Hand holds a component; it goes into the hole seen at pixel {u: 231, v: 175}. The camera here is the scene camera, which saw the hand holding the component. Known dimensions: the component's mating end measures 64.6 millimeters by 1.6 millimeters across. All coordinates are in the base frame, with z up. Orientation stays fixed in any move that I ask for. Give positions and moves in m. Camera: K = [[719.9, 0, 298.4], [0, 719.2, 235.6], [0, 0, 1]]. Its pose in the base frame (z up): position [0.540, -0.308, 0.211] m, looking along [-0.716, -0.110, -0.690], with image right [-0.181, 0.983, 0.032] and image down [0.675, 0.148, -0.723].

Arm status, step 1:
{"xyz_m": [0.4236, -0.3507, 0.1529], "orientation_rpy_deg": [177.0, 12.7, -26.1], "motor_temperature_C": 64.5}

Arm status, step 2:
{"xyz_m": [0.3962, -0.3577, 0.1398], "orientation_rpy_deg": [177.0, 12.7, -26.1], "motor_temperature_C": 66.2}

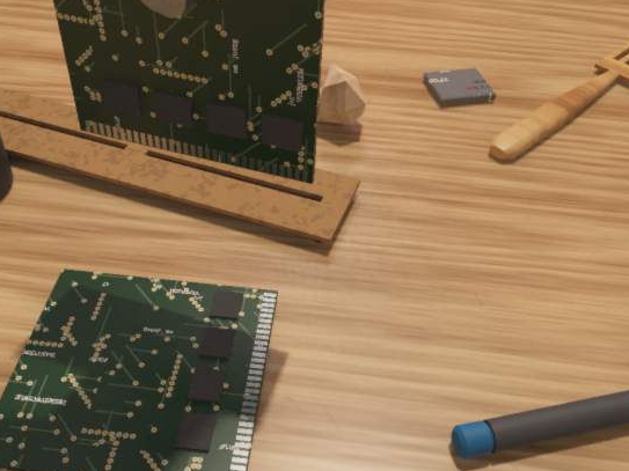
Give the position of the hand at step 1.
[0.4236, -0.3507, 0.1529]
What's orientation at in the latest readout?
[177.0, 12.7, -26.1]
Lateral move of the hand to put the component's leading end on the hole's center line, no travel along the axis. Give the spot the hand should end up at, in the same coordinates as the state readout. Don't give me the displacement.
[0.3506, -0.3607, 0.1398]
